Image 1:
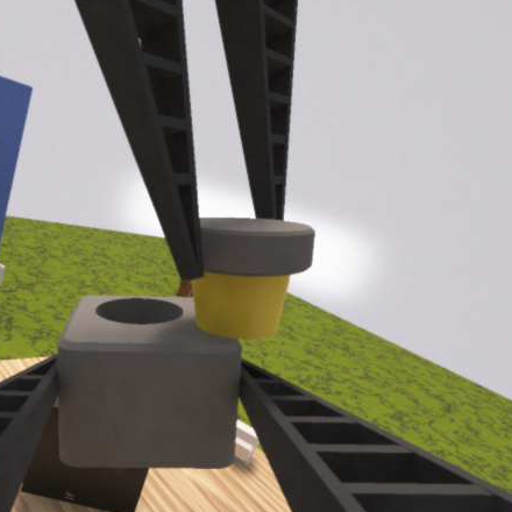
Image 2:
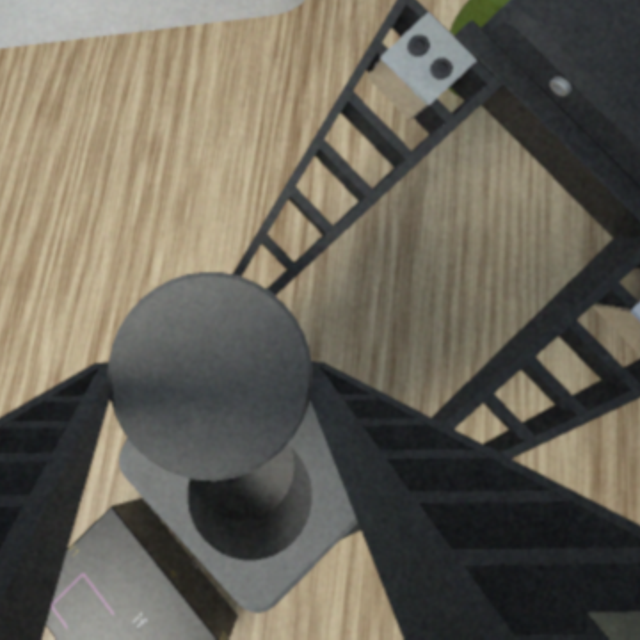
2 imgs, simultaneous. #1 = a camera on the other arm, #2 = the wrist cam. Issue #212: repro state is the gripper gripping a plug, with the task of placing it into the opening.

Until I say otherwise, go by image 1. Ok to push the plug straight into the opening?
Not yet. Shift the plug 30.9 mm left and 10.8 mm away from the camera. Then guide it straight in.
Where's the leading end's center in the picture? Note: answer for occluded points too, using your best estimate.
[235, 324]
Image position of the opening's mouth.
[139, 309]
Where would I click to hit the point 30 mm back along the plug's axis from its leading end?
[242, 227]
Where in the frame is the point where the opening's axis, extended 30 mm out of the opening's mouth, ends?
[141, 220]
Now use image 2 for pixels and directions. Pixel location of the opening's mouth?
[249, 495]
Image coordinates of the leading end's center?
[207, 360]
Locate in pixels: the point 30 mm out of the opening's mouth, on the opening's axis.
[262, 539]
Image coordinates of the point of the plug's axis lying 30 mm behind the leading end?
[210, 374]
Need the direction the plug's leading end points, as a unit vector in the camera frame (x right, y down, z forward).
[-0.02, 0.11, 0.99]
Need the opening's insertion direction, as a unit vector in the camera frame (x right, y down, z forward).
[-0.02, 0.11, 0.99]
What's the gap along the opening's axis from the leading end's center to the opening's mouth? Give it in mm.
0.1 mm
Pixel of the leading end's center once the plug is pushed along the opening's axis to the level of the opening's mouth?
[207, 360]
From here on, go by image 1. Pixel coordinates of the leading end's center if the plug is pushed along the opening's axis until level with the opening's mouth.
[235, 325]
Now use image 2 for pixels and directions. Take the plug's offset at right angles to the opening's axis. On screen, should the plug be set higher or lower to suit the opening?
lower
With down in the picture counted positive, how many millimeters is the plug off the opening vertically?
-31.2 mm
